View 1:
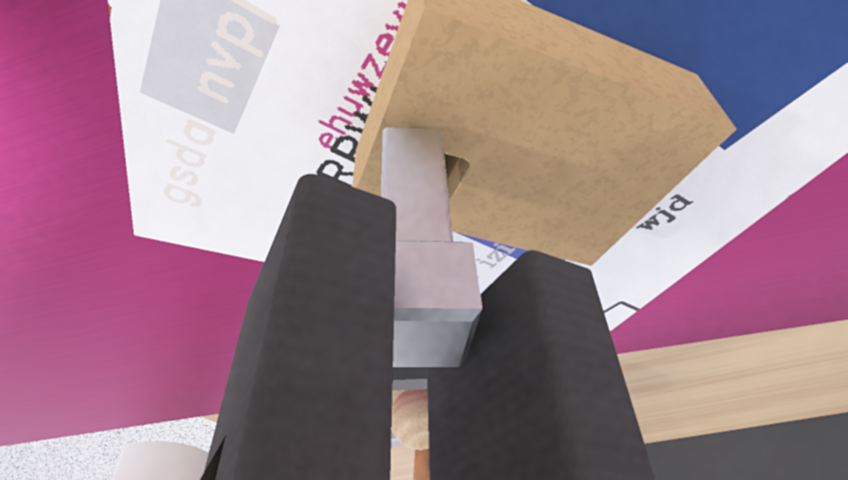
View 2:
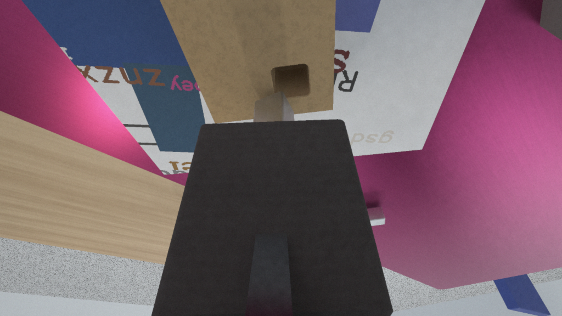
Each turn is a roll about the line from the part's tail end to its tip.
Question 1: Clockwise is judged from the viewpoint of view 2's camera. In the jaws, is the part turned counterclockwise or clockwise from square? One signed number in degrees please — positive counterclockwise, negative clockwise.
23

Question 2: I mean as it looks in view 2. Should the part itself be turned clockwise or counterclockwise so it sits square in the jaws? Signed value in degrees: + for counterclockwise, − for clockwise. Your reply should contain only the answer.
-23

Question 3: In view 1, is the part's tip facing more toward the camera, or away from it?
away

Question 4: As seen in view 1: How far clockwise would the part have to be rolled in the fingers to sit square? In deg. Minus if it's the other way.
23
